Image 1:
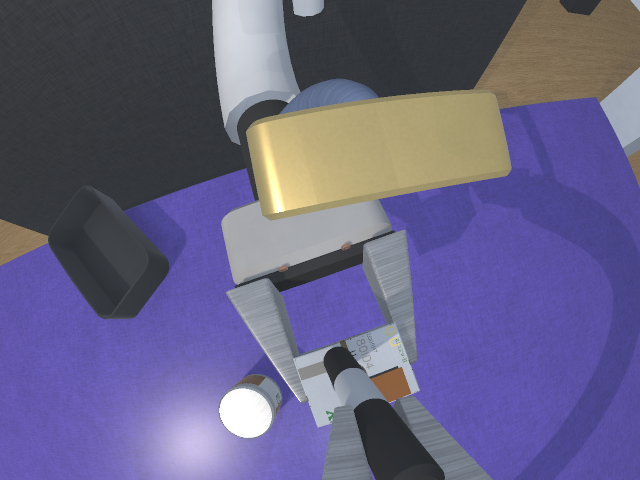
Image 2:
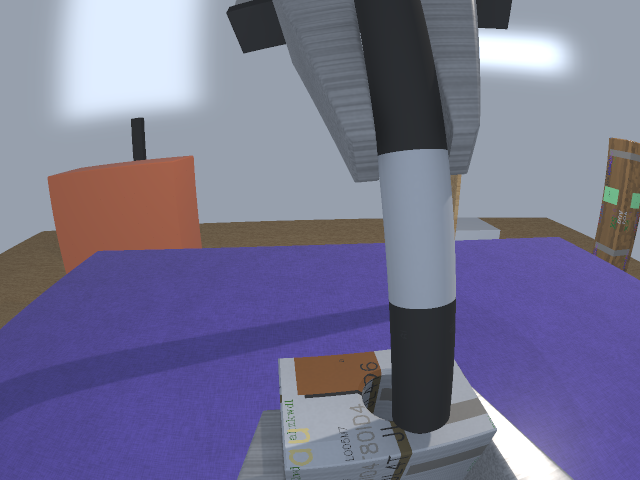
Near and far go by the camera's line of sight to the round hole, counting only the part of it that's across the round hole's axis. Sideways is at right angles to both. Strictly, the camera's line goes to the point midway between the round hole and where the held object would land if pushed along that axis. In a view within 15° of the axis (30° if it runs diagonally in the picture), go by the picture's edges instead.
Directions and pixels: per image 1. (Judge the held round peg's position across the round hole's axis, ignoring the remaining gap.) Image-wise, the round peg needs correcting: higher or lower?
Lower
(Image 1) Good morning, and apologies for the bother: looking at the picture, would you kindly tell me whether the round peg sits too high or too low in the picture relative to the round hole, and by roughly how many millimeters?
Too high, by 9.6 mm
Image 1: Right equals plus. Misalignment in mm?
-6.1 mm
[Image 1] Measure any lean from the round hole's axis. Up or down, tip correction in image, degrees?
Down 14.0°
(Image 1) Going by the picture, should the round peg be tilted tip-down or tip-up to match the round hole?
tip-down
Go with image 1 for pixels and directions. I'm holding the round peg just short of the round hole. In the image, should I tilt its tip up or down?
Down
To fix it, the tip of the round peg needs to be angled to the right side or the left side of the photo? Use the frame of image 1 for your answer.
It needs to be angled to the right side.
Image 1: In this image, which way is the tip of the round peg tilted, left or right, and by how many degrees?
Left, 10.2 degrees
